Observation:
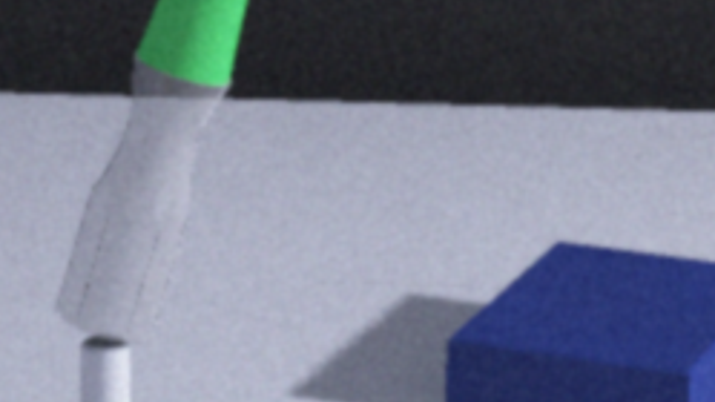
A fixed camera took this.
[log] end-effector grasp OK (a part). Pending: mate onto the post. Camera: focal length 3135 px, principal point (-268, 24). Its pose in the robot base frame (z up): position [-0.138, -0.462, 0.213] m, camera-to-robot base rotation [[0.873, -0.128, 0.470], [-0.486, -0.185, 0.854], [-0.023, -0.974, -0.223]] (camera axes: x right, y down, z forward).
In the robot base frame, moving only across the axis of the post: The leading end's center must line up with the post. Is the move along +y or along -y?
-y

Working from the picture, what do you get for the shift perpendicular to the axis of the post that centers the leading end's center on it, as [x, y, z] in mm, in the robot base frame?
[-0.8, -1.5, 0.0]

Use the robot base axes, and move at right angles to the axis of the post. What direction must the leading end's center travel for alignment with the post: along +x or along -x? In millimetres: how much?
-x, 0.8 mm

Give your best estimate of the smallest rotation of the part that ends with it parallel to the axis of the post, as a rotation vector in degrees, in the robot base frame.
[-10, -13, 0]

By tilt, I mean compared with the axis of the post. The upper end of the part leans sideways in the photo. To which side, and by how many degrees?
Right, 16°

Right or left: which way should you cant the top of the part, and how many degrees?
Left, 16 degrees

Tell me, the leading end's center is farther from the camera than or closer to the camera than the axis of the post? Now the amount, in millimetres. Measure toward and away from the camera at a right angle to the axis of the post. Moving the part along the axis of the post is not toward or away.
farther, 1.7 mm
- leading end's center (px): (103, 323)
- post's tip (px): (104, 341)
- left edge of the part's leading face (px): (54, 309)
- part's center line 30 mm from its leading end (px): (179, 78)
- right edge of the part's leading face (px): (151, 337)
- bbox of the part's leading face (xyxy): [54, 302, 151, 344]
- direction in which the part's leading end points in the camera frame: [-0.25, 0.93, 0.25]
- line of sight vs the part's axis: 72 deg
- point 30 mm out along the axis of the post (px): (105, 85)
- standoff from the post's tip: 1.7 mm
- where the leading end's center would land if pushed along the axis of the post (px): (103, 336)
